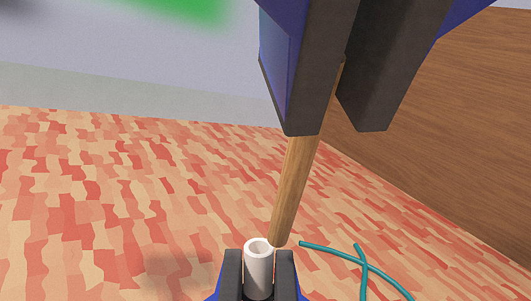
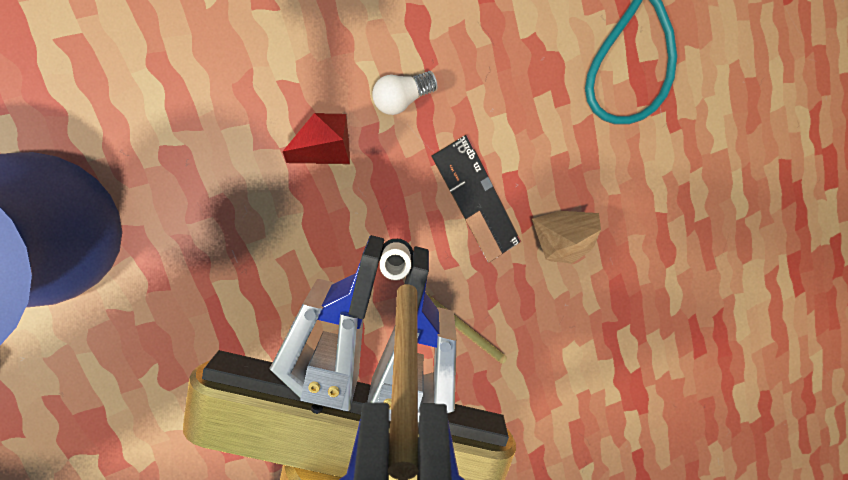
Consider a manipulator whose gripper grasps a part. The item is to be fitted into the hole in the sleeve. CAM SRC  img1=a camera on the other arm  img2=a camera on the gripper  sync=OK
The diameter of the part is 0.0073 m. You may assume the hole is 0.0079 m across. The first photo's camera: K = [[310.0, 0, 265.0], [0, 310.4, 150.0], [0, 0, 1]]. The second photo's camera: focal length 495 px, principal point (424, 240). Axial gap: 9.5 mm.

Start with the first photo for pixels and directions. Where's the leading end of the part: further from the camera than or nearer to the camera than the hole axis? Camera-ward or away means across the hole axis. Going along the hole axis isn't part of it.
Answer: Nearer
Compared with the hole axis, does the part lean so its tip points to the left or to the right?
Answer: Left
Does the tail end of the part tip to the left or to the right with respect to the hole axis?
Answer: Right
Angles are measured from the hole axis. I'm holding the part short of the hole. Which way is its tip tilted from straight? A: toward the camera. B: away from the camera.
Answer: B
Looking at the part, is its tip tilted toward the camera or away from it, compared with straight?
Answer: away
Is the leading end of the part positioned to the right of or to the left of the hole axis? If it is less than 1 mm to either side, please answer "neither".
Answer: Right
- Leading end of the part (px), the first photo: (277, 238)
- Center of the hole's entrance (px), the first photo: (259, 246)
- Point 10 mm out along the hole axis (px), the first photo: (259, 224)
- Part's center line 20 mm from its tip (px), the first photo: (286, 205)
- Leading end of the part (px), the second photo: (407, 292)
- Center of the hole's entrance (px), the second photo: (395, 264)
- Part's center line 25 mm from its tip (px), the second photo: (406, 340)
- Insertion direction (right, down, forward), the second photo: [-0.04, -0.12, 0.99]
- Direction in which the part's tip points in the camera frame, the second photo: [-0.02, -0.52, 0.85]
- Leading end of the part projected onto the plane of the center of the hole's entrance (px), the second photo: (407, 286)
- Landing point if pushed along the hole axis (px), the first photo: (276, 259)
